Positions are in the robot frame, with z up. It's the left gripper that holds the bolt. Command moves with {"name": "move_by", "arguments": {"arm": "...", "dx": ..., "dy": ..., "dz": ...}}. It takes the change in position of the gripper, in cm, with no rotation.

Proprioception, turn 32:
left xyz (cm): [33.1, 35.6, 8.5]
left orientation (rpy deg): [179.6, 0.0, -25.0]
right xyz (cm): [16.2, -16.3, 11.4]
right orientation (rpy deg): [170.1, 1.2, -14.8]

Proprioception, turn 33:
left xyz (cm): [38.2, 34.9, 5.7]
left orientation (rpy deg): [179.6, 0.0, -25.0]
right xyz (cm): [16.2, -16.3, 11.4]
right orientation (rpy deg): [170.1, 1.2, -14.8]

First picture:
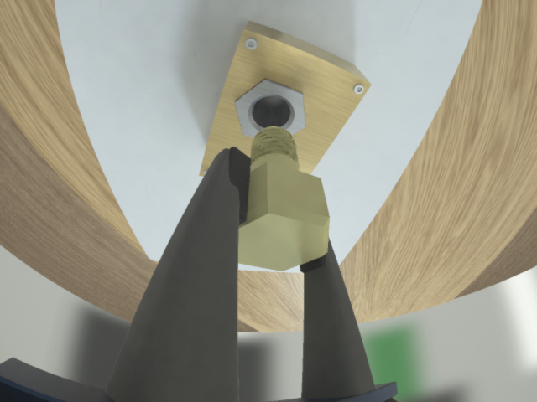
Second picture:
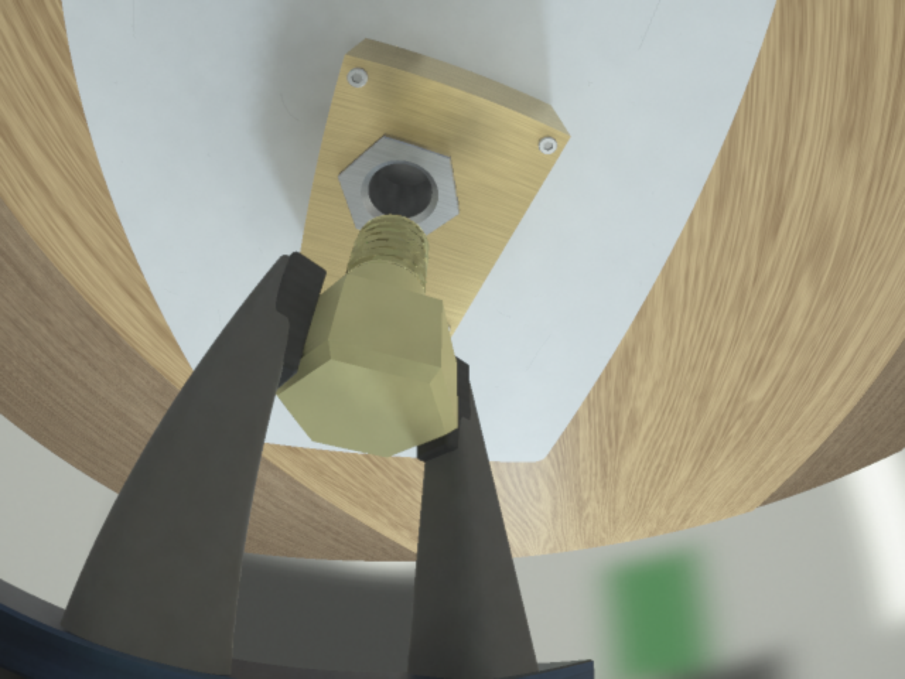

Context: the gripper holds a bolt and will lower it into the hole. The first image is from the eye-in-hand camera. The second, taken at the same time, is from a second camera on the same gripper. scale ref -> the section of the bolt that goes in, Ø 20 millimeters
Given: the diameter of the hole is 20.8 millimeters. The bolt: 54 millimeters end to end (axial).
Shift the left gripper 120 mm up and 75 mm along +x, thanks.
{"name": "move_by", "arguments": {"arm": "left", "dx": 7.5, "dy": 0.0, "dz": 12.0}}
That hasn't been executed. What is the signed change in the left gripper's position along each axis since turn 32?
[5.1, -0.7, -2.8]
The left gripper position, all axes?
[38.2, 34.9, 5.7]
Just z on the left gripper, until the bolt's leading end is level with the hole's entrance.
{"name": "move_by", "arguments": {"arm": "left", "dx": 0.0, "dy": 0.0, "dz": -2.7}}
